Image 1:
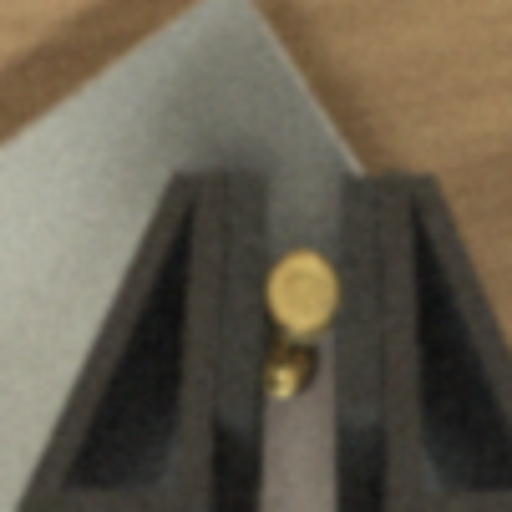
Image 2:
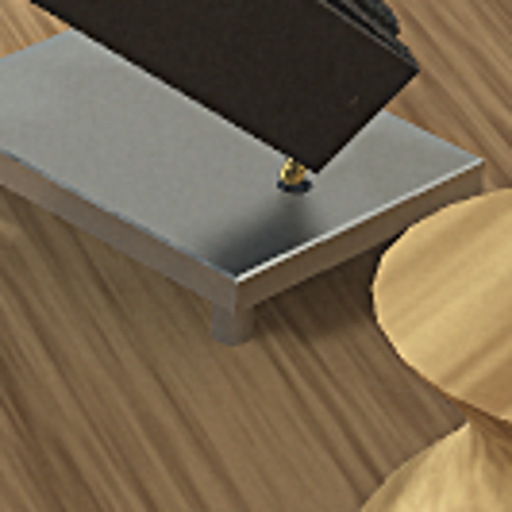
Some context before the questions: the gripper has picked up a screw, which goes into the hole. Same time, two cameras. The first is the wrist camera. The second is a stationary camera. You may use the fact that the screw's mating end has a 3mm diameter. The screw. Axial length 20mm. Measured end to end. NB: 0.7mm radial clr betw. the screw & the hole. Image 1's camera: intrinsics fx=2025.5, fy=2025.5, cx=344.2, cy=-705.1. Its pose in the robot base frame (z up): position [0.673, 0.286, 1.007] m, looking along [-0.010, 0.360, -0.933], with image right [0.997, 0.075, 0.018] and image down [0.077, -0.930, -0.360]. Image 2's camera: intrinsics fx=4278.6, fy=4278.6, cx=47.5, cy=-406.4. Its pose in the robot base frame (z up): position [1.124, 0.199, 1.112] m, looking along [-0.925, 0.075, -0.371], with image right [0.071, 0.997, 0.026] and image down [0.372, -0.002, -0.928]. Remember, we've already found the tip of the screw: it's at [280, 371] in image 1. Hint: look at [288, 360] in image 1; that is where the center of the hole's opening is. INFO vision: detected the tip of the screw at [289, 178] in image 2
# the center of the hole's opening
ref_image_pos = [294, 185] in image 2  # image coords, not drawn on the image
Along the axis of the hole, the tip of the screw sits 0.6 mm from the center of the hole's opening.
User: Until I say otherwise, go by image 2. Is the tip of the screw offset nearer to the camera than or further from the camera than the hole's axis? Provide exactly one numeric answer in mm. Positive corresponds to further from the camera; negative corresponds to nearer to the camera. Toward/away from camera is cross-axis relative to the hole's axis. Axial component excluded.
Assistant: 0.3

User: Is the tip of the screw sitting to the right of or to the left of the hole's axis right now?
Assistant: Left

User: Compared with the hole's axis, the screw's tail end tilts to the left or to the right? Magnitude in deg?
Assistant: Hard to tell from this view: probably between 9.0° left and 33.0° right. I'd look again from closer, or from another side.

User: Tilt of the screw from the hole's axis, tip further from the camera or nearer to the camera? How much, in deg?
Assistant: Unclear from this view: somewhere between 18.0° nearer and 24.0° further. A closer look or another angle would help.
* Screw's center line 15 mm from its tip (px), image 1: [297, 312]
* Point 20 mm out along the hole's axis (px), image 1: [285, 405]
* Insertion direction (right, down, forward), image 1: [-0.02, 0.36, 0.93]
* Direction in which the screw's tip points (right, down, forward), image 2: [-0.36, 0.86, 0.37]
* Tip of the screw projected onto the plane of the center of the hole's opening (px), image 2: [289, 183]
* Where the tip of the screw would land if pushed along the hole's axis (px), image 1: [280, 370]
